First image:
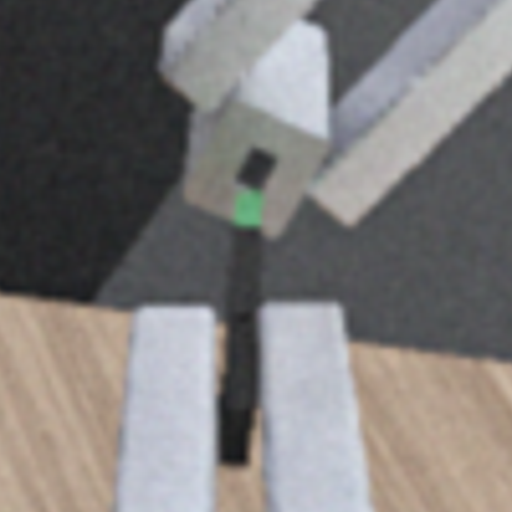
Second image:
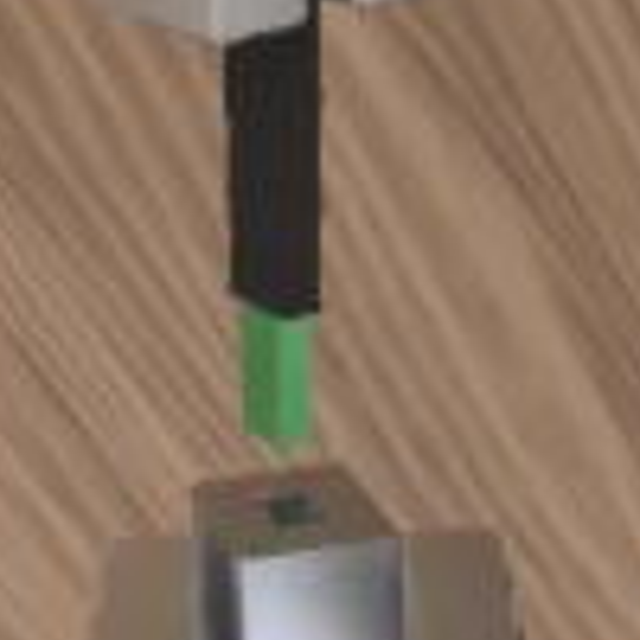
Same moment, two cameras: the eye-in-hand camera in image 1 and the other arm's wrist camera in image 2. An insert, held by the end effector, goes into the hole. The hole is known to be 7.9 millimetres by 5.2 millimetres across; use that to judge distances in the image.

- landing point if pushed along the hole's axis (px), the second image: (279, 497)
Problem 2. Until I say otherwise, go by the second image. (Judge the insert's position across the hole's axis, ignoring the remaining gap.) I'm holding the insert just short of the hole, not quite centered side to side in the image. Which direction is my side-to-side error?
Leftward.
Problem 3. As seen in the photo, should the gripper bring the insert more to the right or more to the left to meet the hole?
It should bring it more to the right.
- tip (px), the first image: (247, 209)
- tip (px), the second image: (276, 434)
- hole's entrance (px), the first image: (256, 170)
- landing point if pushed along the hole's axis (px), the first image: (248, 187)
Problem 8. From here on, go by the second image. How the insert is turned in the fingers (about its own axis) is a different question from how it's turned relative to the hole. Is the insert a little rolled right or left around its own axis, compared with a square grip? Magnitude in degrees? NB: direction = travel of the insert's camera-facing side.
Hard to tell from this view: somewhere between 17° left and 15° right. I'd look again from closer, or from another side.
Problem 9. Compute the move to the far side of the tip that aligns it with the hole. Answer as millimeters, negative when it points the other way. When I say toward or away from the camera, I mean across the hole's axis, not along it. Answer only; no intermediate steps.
-3.3
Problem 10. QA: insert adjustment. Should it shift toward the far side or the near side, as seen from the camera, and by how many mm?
Near side, 3.3 mm
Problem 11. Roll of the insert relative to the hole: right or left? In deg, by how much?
Can't tell exactly from this view: somewhere between 14° right and 46° right. I'd look again from closer, or from another side.
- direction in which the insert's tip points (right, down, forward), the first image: [0.02, -0.55, 0.83]
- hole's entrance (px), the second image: (291, 509)
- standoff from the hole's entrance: 7.4 mm
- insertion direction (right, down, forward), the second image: [0.03, 0.87, 0.49]
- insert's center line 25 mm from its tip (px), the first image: (243, 286)
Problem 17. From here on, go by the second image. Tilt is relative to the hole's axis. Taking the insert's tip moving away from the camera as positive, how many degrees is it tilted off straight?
2°
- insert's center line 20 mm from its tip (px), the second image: (274, 256)
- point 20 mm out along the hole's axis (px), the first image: (253, 232)
